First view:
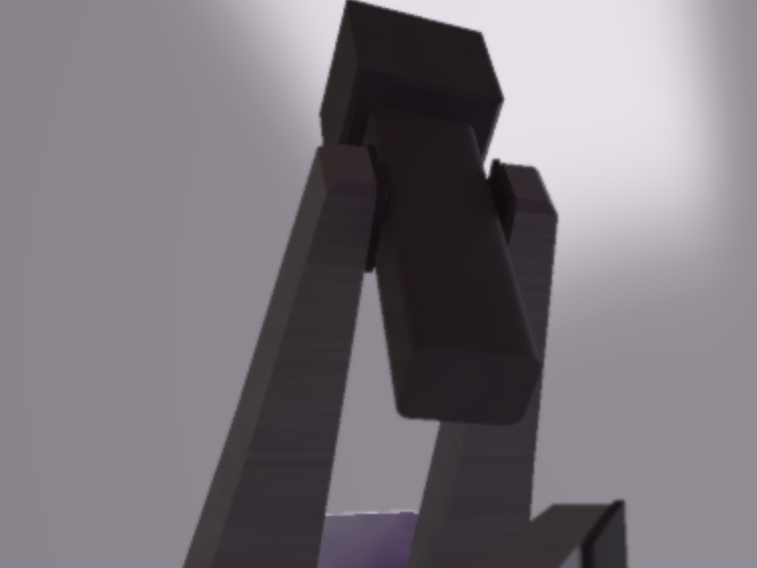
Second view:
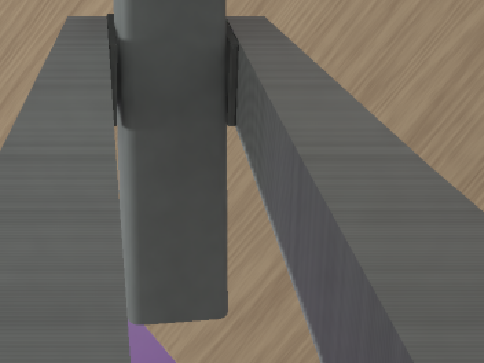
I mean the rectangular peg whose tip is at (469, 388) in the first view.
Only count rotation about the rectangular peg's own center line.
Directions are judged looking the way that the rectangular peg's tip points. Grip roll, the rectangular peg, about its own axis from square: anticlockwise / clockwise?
Anticlockwise
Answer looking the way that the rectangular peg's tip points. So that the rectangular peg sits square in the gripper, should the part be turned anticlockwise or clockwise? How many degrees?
Clockwise, 4 degrees
